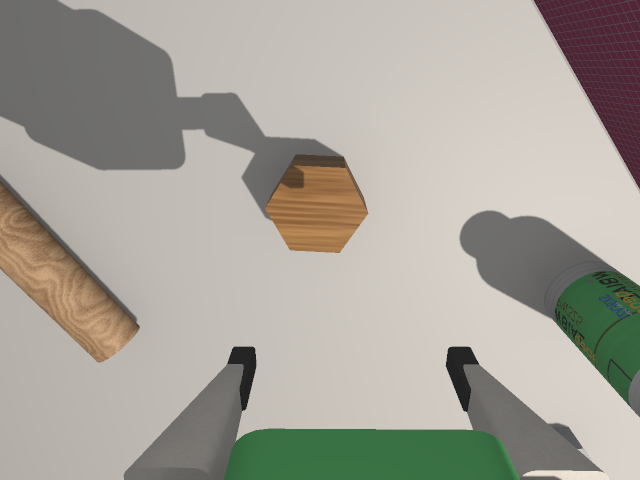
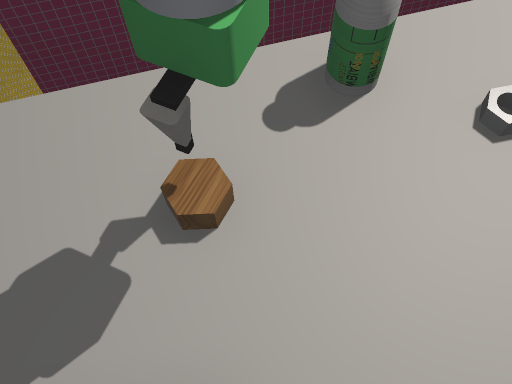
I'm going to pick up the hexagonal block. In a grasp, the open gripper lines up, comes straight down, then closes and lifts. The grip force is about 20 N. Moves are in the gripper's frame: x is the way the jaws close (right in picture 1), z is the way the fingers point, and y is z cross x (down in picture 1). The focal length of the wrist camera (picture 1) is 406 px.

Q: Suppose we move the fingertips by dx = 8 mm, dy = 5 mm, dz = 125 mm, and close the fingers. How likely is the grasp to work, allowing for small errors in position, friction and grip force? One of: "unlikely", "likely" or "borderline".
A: unlikely

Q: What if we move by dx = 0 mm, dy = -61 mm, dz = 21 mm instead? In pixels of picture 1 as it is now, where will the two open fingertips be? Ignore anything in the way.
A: (252, 165) and (449, 164)

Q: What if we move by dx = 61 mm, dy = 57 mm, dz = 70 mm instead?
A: (393, 356) and (512, 357)

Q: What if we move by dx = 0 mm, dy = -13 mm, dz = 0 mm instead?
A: (253, 324) and (450, 324)

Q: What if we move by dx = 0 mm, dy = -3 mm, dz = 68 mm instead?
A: (278, 262) and (410, 261)

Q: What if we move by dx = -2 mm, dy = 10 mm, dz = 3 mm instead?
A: (252, 374) and (434, 374)

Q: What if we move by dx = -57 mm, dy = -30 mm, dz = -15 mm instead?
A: (41, 305) and (268, 305)

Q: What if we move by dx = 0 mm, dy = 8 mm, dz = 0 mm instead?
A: (257, 374) and (444, 374)

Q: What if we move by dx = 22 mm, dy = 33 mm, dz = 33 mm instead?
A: (322, 368) and (468, 368)
